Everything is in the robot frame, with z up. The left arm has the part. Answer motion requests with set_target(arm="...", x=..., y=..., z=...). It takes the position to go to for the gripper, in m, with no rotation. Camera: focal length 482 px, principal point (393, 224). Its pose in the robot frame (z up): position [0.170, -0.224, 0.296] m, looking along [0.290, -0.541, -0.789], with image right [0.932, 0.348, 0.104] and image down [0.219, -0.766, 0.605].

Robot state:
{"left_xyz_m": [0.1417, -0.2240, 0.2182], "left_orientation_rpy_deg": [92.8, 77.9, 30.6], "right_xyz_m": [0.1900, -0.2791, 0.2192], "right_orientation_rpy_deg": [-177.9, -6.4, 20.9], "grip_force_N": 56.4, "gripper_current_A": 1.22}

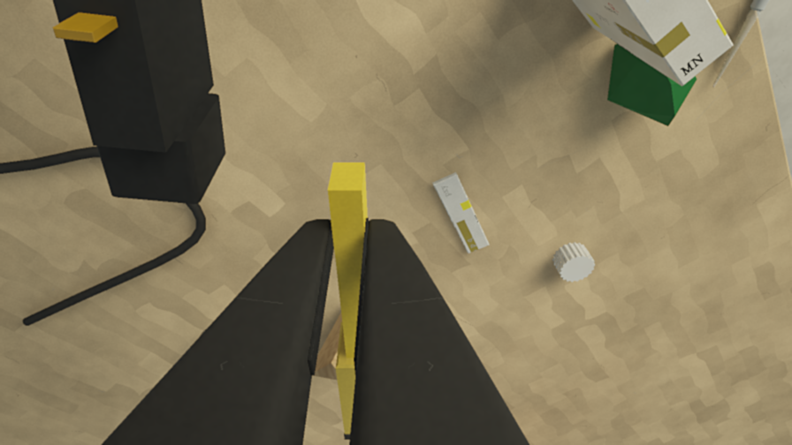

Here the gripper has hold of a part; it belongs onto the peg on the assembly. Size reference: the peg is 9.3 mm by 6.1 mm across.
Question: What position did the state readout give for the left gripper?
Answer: [0.1417, -0.2240, 0.2182]

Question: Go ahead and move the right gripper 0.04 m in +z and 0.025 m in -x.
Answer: set_target(arm="right", x=0.1650, y=-0.2791, z=0.2592)

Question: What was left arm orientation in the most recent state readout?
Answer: [92.8, 77.9, 30.6]

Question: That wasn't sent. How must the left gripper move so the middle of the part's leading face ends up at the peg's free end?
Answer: set_target(arm="left", x=0.1717, y=-0.2137, z=0.2211)
